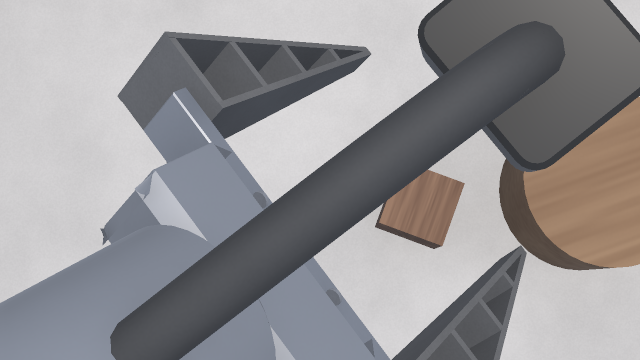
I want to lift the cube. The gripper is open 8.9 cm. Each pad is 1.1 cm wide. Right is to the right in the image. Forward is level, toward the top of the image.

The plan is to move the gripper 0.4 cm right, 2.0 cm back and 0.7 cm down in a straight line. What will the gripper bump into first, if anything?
Nothing
